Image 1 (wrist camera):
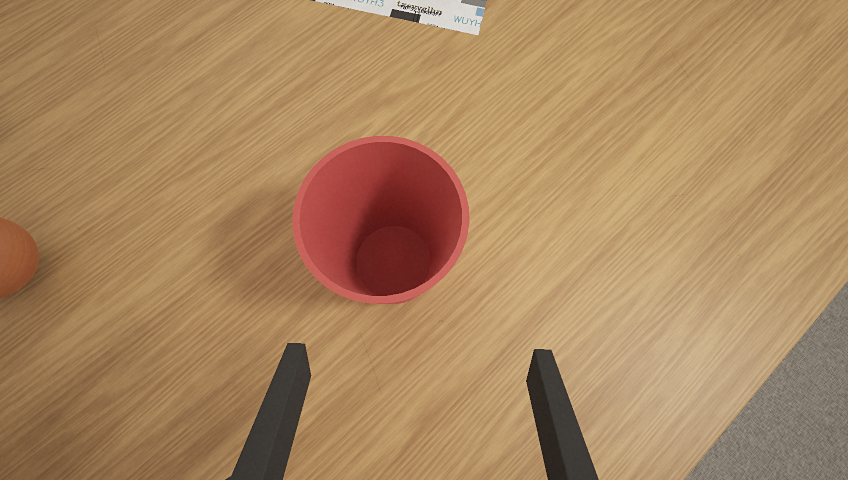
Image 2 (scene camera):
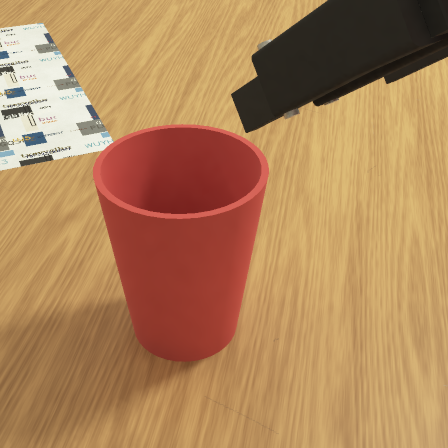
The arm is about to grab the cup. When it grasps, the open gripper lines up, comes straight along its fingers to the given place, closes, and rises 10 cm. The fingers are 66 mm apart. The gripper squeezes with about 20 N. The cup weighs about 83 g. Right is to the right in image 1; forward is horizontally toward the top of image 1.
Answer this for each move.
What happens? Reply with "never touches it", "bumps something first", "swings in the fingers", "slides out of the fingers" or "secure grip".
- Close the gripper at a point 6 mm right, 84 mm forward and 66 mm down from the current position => secure grip
